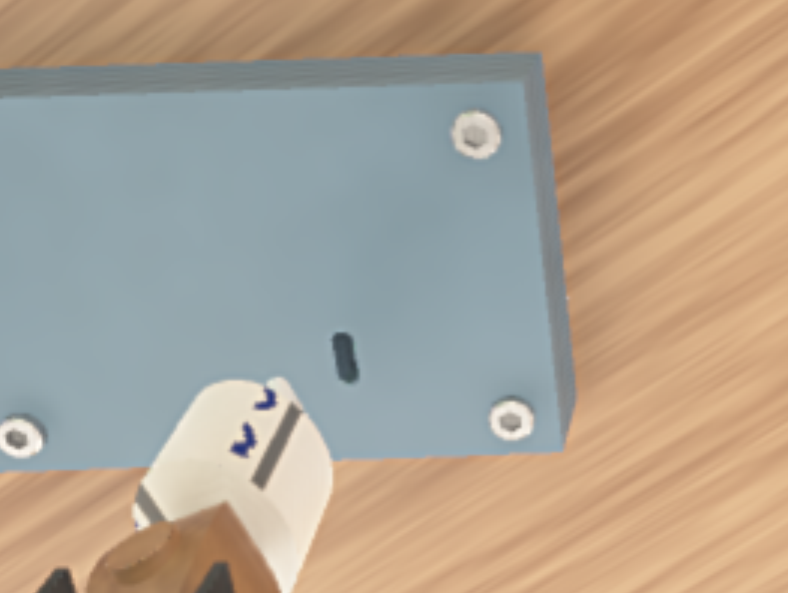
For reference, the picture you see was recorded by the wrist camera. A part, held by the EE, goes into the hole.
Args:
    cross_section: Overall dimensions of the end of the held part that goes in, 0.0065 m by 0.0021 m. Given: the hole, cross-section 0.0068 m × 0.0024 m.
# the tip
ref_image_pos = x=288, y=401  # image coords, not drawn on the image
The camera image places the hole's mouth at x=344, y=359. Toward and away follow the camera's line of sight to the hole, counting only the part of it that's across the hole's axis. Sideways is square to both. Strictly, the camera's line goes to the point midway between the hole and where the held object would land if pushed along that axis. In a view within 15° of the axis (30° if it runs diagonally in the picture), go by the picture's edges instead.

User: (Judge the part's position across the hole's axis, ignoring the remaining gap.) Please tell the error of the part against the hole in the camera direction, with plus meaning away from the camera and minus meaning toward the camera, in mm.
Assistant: +1.9 mm
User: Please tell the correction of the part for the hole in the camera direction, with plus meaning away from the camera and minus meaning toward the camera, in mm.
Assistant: -1.9 mm
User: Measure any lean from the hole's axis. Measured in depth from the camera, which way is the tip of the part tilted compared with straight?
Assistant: Away from the camera
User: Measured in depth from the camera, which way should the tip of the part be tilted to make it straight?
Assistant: Toward the camera
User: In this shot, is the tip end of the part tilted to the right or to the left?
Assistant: It's tilted to the left.
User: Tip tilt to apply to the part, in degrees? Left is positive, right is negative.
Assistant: -3.9°
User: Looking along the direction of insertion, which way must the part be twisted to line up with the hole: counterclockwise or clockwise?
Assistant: clockwise
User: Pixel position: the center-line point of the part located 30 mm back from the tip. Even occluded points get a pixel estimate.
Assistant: x=199, y=574
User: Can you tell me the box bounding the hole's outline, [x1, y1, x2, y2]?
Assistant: [330, 333, 357, 384]
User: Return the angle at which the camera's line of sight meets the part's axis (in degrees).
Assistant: 33.3°
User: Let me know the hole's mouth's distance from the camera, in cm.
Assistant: 15.8 cm
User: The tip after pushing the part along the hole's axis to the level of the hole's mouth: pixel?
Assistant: x=316, y=359
